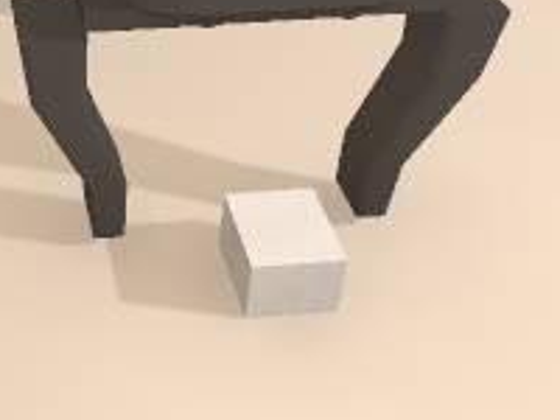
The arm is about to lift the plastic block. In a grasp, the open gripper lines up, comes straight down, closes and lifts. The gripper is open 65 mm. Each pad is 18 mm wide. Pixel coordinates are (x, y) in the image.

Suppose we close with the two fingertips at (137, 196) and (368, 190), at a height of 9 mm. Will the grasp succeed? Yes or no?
No
